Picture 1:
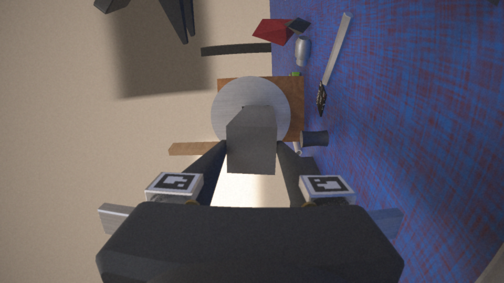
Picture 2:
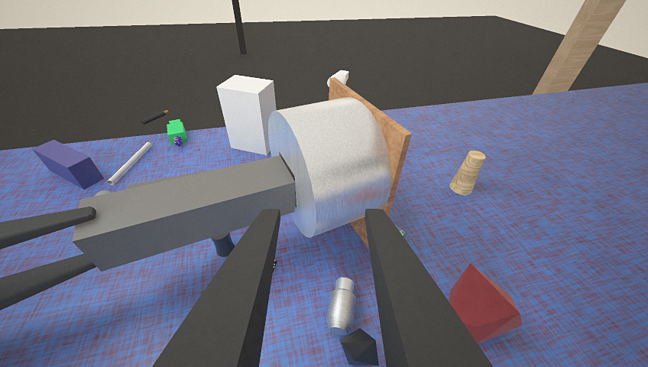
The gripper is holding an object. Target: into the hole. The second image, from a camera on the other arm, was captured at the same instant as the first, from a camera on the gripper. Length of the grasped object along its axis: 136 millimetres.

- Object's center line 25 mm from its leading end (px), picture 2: (257, 191)
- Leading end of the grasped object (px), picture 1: (259, 119)
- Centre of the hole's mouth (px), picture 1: (256, 119)
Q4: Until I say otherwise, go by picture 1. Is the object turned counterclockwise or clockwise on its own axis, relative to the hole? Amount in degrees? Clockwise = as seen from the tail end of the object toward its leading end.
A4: 3° clockwise
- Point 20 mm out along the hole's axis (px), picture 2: (264, 186)
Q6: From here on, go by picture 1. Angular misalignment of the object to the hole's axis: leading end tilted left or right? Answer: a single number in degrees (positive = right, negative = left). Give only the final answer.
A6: 2
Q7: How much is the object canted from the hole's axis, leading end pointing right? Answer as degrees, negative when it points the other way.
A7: 2
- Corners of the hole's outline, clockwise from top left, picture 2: (278, 151), (294, 176), (296, 208), (282, 182)
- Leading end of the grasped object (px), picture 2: (287, 183)
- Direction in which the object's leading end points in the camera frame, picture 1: [0.07, -0.26, 0.96]
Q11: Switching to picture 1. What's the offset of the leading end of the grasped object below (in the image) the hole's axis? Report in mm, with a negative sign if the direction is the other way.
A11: -0.6
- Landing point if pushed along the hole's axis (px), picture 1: (259, 119)
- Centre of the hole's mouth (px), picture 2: (287, 179)
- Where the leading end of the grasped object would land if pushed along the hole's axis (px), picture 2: (288, 183)
